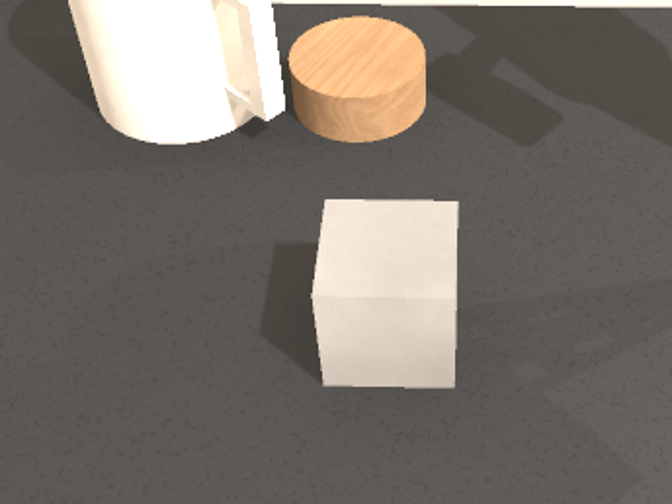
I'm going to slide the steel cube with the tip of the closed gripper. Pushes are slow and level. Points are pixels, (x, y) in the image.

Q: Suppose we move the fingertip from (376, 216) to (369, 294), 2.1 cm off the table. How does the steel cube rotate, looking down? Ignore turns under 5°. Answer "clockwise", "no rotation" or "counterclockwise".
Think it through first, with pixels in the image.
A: In the image, it goes mostly down.
The center of mass is at (390, 294). Projected to the push's height, it's at (390, 302).
The push's line passes left of the center of mass.
Pushing down, left of the center of mass, turns it counterclockwise.
Answer: counterclockwise
